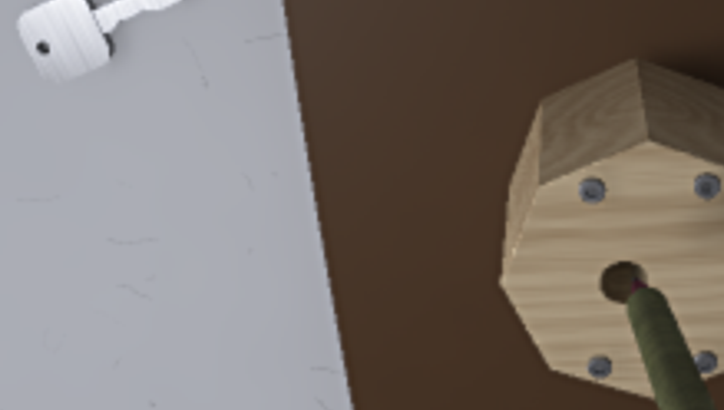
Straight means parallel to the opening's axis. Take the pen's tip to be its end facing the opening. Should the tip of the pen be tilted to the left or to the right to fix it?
The tip should be tilted to the right.
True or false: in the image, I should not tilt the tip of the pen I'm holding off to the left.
True
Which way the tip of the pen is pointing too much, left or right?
It points too much to the left.
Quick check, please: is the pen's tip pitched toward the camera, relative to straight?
No
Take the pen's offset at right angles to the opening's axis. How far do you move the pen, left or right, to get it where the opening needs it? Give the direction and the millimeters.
2.5 mm left
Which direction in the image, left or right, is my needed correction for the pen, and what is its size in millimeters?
Left, 2.5 mm
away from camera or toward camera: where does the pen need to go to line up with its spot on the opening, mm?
away from camera, 12.6 mm
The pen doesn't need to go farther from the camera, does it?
Yes, it does.
